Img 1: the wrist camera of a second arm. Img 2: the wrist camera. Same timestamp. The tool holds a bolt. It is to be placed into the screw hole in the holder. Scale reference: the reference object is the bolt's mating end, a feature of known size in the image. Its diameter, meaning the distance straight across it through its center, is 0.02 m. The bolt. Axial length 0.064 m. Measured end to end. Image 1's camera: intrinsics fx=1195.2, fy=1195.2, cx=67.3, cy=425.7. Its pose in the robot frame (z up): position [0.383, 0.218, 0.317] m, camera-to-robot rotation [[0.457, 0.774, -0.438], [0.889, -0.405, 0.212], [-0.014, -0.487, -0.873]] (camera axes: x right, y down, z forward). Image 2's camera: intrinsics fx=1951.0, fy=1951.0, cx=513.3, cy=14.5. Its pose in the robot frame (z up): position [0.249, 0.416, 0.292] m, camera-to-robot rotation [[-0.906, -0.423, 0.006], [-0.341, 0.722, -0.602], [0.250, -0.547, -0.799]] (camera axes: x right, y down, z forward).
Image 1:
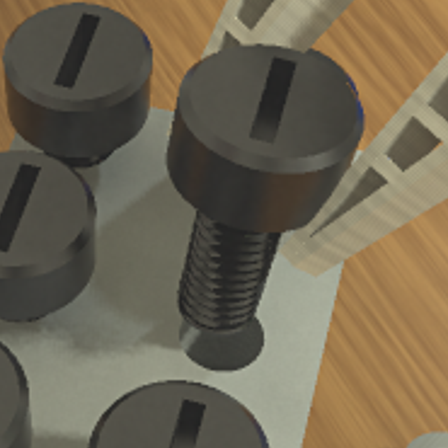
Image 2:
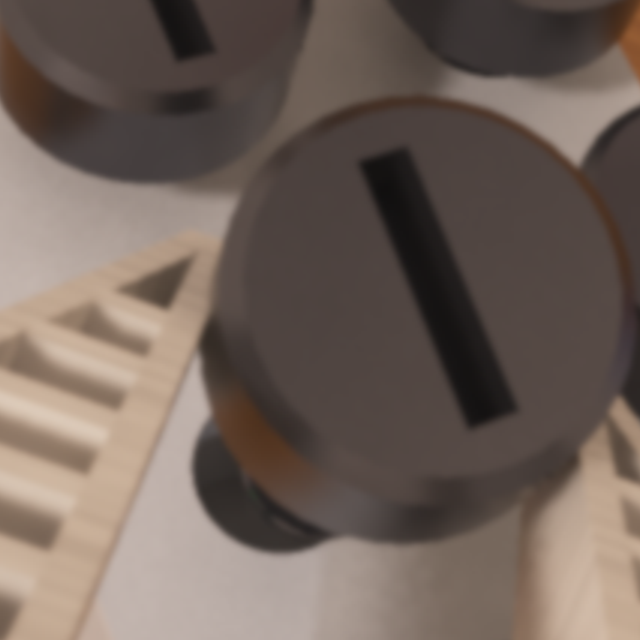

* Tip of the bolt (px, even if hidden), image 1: (215, 306)
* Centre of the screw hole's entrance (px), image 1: (221, 335)
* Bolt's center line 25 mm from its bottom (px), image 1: (235, 234)
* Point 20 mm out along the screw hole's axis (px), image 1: (230, 288)
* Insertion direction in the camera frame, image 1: [0.01, 0.49, 0.87]
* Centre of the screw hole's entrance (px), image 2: (279, 467)
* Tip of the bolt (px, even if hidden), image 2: (322, 457)
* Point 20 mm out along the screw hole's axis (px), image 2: (307, 402)
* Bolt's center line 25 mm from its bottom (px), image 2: (359, 401)
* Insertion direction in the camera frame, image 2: [-0.25, 0.55, 0.80]
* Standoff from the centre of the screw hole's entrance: 7.7 mm
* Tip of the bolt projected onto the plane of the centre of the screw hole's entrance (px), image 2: (311, 481)
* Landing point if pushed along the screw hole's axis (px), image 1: (213, 323)
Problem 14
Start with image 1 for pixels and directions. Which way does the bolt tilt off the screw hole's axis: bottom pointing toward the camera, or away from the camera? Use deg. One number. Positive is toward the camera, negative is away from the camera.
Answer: 6
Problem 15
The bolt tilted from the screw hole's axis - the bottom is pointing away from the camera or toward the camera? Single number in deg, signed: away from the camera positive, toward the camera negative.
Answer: -6
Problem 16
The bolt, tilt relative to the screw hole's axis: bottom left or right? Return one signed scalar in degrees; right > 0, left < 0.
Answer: -4
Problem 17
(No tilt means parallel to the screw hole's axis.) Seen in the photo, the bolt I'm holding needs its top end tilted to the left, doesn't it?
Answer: Yes
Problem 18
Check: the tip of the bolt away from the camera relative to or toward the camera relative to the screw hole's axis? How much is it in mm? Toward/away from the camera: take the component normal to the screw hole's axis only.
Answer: 3.1 mm away
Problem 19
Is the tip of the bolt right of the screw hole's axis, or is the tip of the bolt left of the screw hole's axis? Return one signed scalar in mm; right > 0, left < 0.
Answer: -2.6
